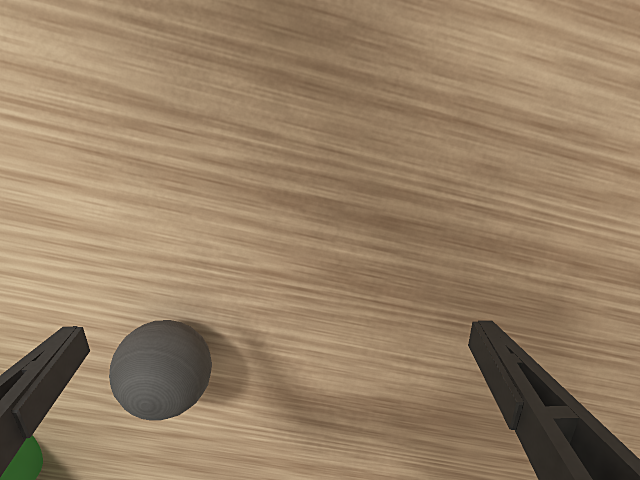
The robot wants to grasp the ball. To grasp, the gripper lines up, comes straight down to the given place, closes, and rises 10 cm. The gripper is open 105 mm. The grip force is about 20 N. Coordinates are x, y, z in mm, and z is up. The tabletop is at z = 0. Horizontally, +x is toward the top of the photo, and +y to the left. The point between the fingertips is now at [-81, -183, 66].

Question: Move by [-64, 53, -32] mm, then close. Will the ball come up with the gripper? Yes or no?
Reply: No
